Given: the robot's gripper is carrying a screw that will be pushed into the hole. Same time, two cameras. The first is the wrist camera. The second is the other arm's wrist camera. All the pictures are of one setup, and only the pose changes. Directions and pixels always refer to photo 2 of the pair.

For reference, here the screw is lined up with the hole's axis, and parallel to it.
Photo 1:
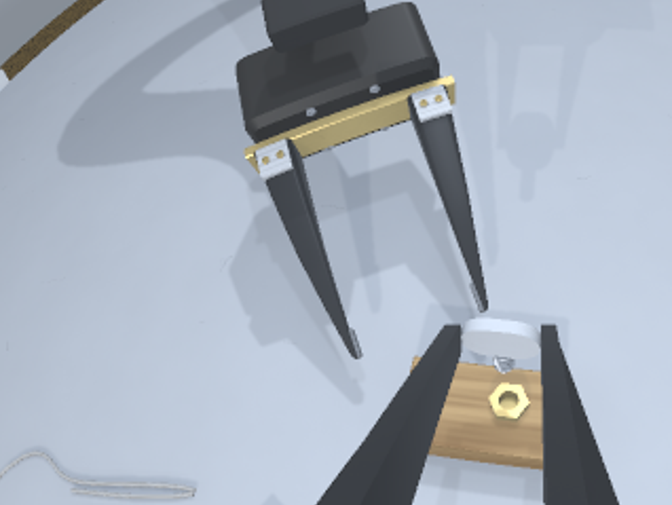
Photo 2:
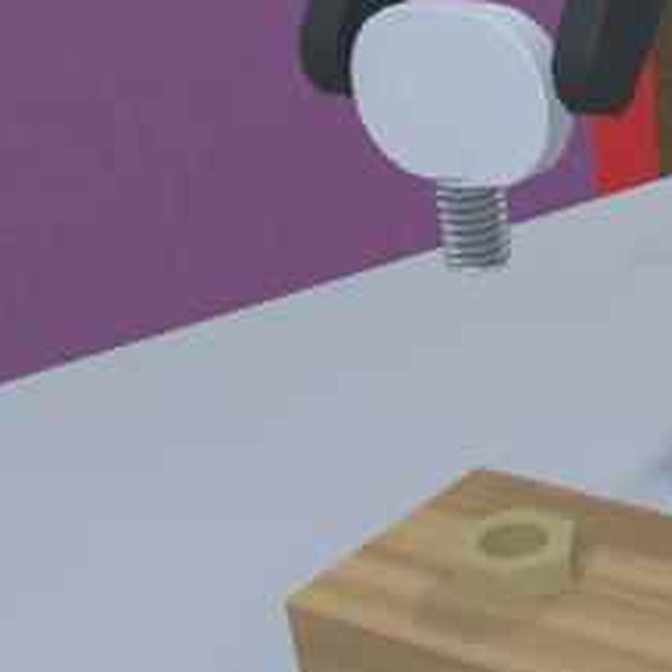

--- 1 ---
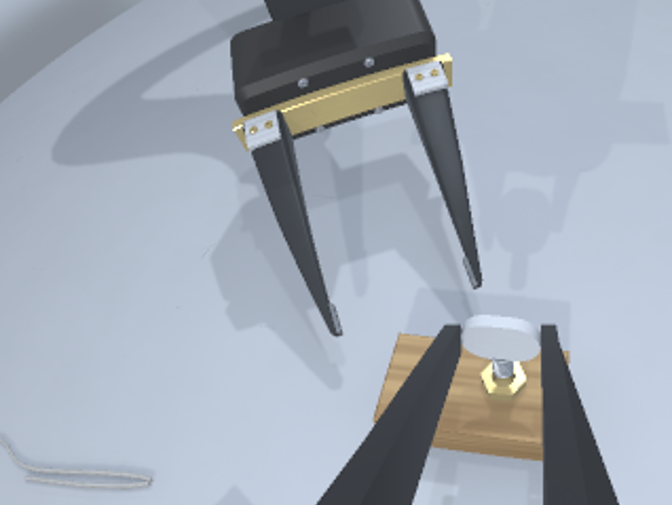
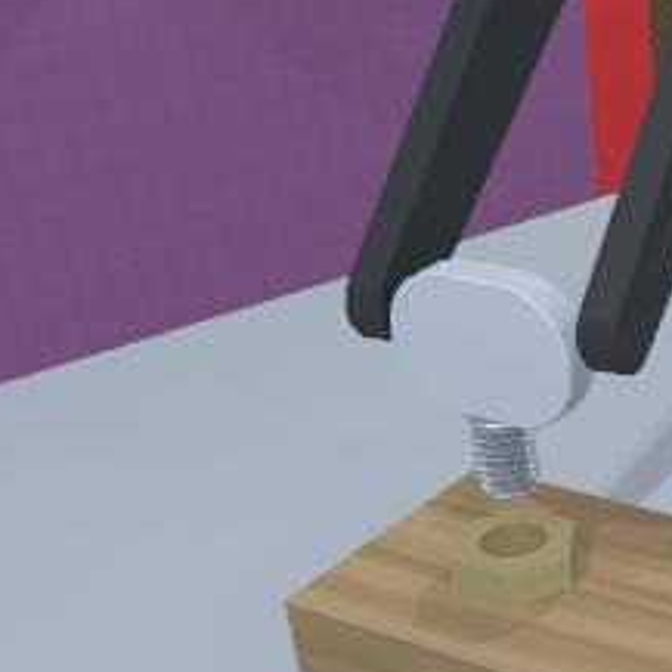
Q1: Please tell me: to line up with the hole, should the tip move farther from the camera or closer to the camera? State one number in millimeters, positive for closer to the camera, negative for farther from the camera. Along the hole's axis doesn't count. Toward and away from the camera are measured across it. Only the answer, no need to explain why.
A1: 1
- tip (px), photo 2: (509, 484)
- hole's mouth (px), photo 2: (513, 539)
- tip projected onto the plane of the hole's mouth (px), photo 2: (515, 533)
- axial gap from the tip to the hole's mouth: 7 mm
